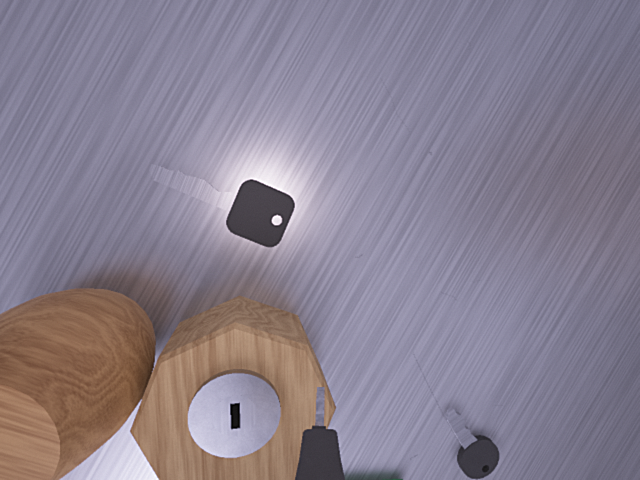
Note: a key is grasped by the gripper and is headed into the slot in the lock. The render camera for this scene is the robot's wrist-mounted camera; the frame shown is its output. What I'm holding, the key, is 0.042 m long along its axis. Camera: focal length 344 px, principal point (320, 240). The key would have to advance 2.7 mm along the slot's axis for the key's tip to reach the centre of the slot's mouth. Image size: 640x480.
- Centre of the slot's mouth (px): (235, 416)
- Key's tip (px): (320, 390)
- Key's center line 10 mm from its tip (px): (320, 412)
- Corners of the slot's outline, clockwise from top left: (229, 403), (239, 402), (240, 428), (230, 429)
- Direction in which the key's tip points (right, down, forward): [0.02, -0.21, 0.98]
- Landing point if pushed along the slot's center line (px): (319, 386)
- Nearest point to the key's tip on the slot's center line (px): (234, 421)
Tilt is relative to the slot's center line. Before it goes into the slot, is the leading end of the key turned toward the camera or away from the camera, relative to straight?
toward
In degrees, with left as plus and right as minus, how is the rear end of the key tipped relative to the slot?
+12°
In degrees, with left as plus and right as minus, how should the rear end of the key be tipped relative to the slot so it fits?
-12°
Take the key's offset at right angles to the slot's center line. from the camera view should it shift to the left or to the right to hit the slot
to the left
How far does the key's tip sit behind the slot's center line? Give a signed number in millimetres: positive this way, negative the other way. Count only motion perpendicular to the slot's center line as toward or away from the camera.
-5.2
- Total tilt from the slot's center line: 12°
